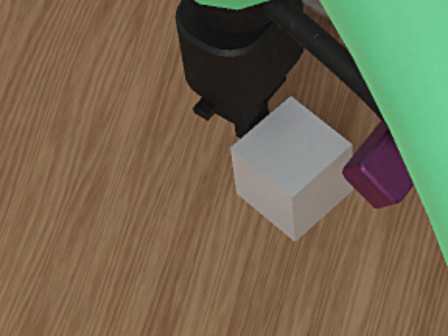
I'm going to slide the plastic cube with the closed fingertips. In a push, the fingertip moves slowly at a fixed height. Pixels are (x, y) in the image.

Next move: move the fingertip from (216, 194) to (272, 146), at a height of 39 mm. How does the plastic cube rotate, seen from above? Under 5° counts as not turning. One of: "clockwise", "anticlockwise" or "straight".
clockwise
